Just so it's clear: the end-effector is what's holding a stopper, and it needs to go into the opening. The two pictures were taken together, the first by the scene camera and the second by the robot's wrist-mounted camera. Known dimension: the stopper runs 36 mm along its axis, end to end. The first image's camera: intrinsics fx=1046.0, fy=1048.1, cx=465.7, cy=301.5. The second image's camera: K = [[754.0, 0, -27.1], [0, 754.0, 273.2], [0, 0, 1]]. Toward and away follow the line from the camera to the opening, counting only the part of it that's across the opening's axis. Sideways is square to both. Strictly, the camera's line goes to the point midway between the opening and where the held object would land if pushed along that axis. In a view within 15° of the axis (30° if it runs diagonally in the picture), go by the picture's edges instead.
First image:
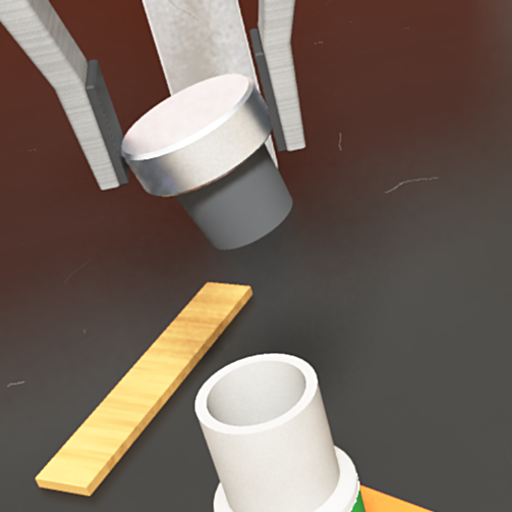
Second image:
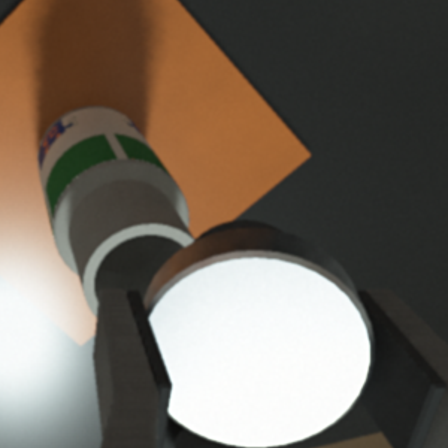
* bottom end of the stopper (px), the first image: [251, 220]
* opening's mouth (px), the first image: [256, 392]
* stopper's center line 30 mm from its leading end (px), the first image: [196, 131]
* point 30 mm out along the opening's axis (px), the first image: [230, 306]
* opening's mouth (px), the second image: [145, 281]
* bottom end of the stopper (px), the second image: [241, 275]
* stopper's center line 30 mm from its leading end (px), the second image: [249, 341]
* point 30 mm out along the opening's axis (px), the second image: [170, 338]
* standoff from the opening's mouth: 41.7 mm
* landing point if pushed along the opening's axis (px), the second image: [191, 204]
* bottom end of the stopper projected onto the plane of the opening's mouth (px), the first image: [283, 338]
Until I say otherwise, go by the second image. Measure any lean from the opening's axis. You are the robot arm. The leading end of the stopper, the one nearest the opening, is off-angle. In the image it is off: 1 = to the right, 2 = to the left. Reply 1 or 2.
1
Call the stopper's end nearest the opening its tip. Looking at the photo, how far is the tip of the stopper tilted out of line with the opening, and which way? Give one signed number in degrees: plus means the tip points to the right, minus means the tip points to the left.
12°
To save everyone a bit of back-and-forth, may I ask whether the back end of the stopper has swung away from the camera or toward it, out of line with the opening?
Toward
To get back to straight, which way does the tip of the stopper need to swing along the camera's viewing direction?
Toward the camera
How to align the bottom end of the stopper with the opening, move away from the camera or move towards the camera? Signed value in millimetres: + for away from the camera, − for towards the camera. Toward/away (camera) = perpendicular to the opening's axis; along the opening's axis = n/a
14.3
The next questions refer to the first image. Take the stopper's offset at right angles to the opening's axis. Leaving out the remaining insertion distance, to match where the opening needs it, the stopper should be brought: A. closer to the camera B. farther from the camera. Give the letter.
A
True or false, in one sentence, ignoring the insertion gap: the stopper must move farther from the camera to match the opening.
False, it must not move farther from the camera.
